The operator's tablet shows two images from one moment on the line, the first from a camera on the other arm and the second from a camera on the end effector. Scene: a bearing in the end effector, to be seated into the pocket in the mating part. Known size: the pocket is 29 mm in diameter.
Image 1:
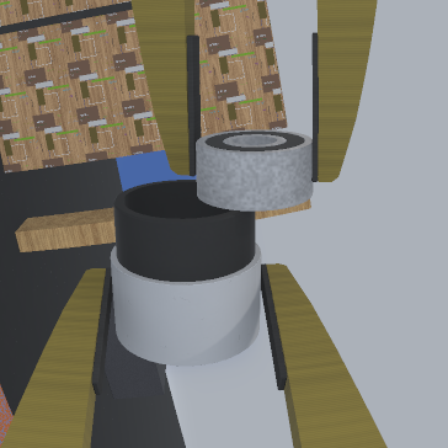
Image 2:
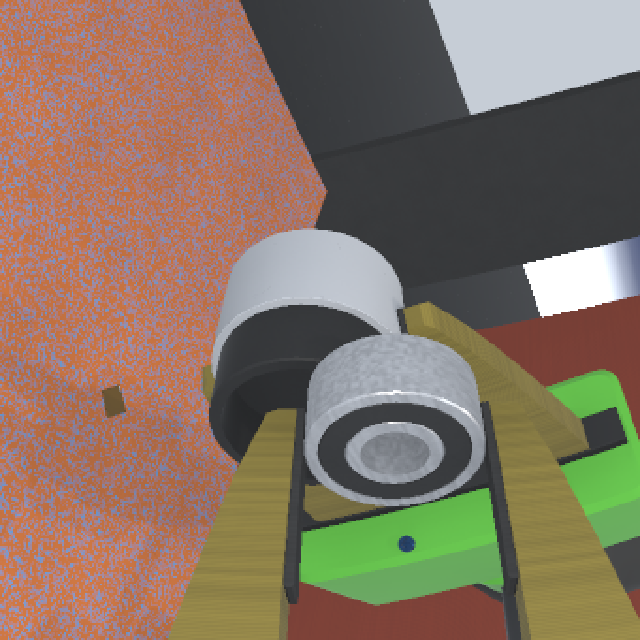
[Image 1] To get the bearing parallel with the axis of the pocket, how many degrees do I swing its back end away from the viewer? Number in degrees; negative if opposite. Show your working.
If it were straight, the bearing would be seen about 73° from end-on
It's seen about 73° from end-on
Its back end leans 73 - 73 = 0°
Answer: 0
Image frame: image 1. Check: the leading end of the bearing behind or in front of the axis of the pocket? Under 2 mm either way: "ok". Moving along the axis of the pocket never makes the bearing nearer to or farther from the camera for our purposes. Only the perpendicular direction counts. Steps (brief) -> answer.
Image 1: leading end at (254, 192), pocket at (184, 198)
Image 2: leading end at (392, 396), pocket at (304, 428)
Let g be the gap along the axis, d the offset away from image 1's camera, and s the offset to the right in image 1
s ≈ 16.8 mm
In image 1 it looks 0.8 mm out along the axis: 0.95 g + 0.3 d - 0.02 s = 0.8
In image 2 it looks -6.5 mm out along the axis: 0.74 g - 0.61 d - 0.27 s = -6.5
Solving: g = 0.1 mm, d = 3.4 mm
Answer: Behind
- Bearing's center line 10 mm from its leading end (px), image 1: (254, 152)
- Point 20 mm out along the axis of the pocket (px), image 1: (182, 115)
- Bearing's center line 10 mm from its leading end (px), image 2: (394, 440)
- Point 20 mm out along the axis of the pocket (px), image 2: (298, 519)
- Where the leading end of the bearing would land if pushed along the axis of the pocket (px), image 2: (392, 395)
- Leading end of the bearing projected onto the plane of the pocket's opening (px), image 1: (254, 193)
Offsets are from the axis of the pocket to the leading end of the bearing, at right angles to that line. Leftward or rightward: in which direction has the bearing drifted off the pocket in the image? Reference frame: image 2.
Rightward
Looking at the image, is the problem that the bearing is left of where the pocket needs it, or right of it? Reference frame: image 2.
It's right of it.
